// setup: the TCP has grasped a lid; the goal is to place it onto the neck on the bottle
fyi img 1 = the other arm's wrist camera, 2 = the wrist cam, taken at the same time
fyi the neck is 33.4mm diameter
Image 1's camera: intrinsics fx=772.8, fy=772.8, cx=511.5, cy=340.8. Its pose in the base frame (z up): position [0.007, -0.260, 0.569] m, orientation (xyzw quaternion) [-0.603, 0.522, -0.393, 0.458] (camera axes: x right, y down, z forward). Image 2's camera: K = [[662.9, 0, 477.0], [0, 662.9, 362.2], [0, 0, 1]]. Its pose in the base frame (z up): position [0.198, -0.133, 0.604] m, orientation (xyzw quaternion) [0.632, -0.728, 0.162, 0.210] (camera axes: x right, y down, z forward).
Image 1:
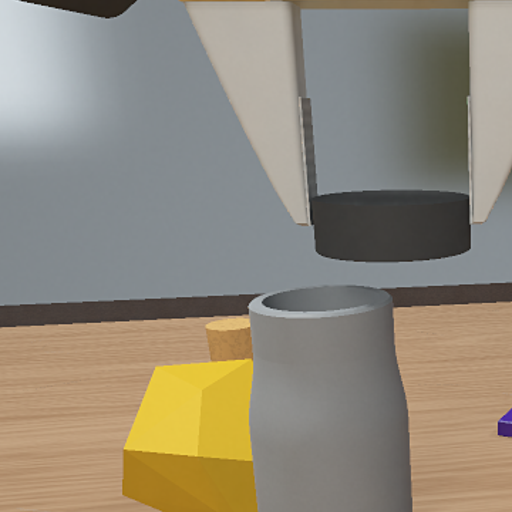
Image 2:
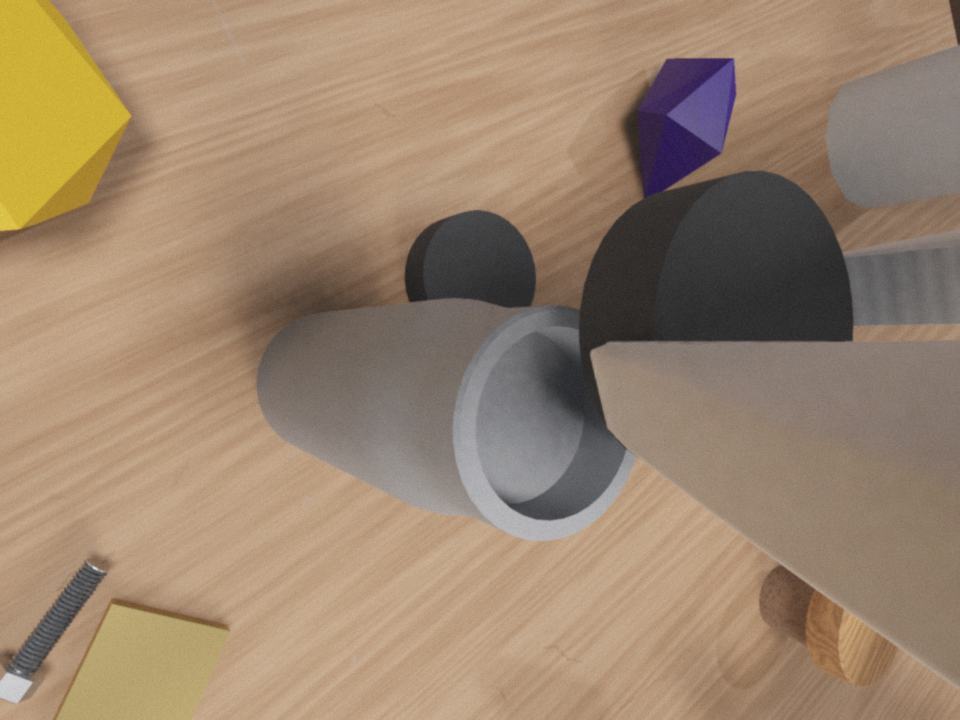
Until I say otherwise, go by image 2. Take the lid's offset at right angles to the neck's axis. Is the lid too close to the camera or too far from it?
Too far

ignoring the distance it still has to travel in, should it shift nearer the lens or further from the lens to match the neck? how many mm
nearer the lens, 12.3 mm

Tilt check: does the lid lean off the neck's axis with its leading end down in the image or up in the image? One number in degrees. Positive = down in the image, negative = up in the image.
0

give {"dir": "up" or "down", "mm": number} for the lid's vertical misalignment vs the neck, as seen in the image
{"dir": "up", "mm": 14.2}
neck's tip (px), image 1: (321, 298)
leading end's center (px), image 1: (394, 248)
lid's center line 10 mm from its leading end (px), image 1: (392, 207)
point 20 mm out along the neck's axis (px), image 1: (315, 213)
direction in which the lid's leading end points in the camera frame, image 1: [0.00, 0.96, 0.28]
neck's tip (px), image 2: (559, 423)
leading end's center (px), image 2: (684, 330)
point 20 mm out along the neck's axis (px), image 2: (666, 442)
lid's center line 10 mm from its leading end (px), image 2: (747, 329)
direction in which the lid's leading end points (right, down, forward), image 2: [-0.52, -0.04, 0.86]
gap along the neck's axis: 10.4 mm
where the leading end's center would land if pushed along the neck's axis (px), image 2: (630, 330)
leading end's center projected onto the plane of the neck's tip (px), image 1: (396, 290)
